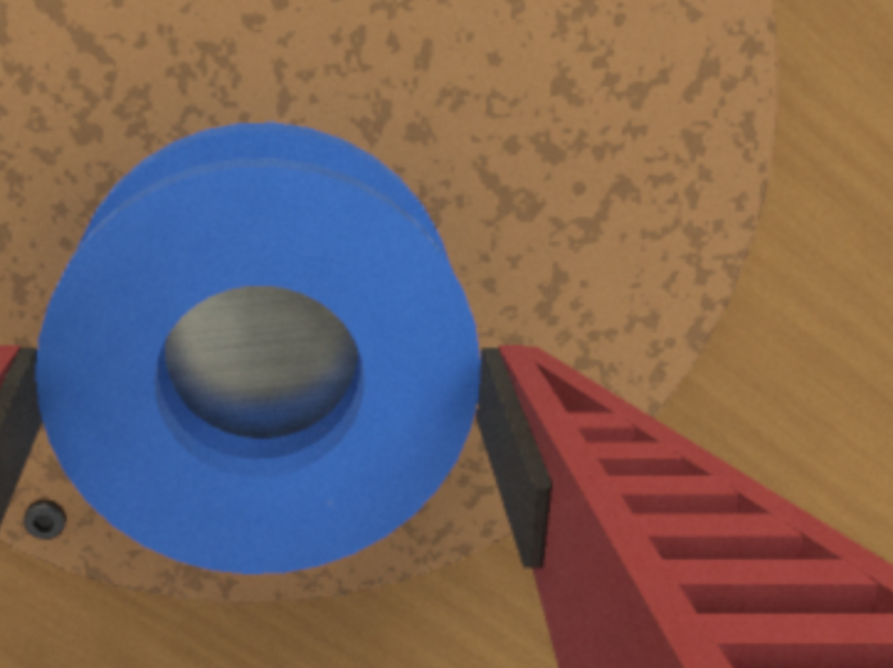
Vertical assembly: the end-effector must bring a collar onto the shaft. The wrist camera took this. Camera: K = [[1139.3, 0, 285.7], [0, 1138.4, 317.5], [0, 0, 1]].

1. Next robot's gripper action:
It's lined up and straight, so push it straight on.
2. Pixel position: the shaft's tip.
(261, 353)
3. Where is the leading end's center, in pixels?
(259, 368)
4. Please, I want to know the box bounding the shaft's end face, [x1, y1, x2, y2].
[165, 263, 357, 438]
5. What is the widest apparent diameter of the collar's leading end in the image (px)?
429 px
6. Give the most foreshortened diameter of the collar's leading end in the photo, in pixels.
393 px
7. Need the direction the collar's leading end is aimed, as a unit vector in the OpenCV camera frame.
[-0.04, -0.35, 0.93]
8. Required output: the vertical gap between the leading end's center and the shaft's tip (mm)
4 mm
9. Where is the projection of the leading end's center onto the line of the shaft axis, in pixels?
(261, 368)
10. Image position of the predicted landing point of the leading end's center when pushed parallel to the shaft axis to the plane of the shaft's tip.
(259, 353)
